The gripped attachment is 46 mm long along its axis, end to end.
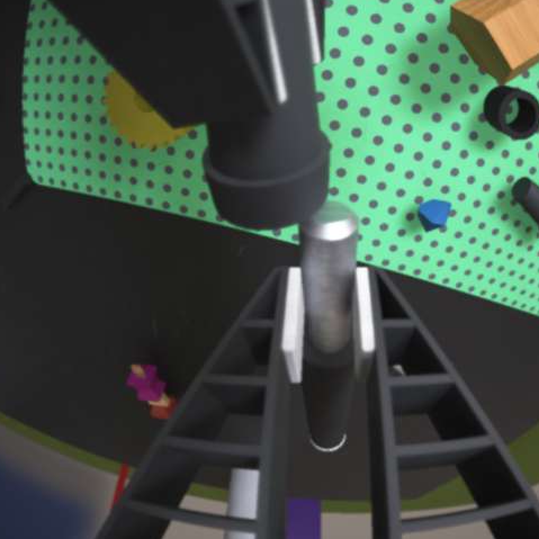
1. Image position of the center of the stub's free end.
(328,211)

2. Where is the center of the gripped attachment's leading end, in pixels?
(270,189)

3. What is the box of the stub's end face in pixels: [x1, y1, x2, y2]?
[307, 200, 350, 224]

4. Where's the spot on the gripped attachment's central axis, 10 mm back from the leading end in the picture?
(265,149)

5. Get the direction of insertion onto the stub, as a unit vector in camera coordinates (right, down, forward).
[0.00, 0.68, 0.74]

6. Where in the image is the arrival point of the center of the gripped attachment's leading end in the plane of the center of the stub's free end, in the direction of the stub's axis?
(271,198)

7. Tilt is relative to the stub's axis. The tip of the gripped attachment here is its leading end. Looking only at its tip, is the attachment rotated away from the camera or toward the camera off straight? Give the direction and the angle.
Away from the camera, 9.6°

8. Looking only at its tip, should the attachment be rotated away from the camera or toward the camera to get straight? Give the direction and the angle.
Toward the camera, 9.6°

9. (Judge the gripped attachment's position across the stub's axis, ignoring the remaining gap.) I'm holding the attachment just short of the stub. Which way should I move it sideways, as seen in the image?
Right.

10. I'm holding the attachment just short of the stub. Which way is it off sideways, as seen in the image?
Left.

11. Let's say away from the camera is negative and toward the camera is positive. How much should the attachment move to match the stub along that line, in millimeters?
+6.5 mm
